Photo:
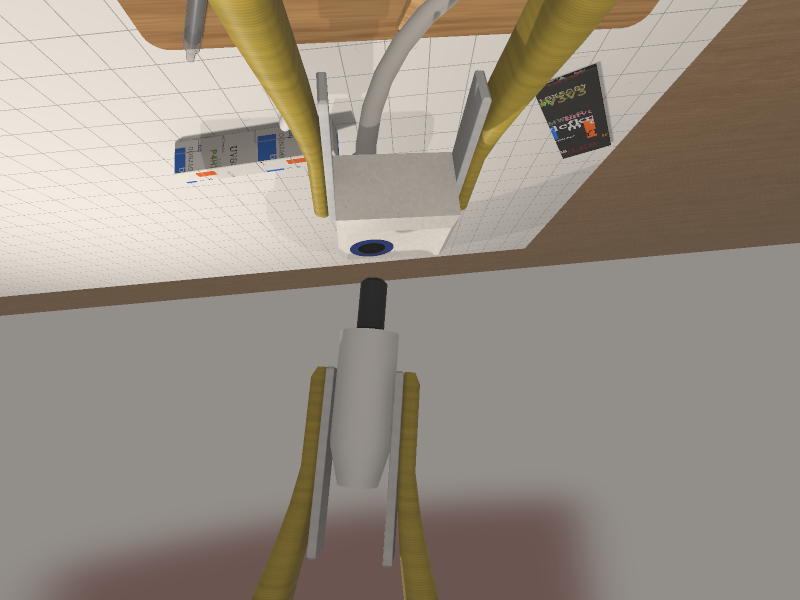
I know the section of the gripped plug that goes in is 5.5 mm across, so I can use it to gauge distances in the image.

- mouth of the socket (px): (371,248)
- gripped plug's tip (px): (374,279)
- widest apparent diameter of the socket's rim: 27 px
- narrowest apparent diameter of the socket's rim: 10 px
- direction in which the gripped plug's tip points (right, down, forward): [0.07, -0.96, 0.26]
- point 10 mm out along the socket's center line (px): (375,293)
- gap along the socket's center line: 7.0 mm
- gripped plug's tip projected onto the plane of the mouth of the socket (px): (371,248)

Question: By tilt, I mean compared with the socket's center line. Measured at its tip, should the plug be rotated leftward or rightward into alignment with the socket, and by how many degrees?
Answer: Leftward, 9°

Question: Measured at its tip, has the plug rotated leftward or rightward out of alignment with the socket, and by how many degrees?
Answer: Rightward, 9°

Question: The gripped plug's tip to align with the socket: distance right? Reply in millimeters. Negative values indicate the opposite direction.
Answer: 0.0

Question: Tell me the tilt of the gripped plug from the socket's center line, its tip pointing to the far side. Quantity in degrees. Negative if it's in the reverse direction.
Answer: -2
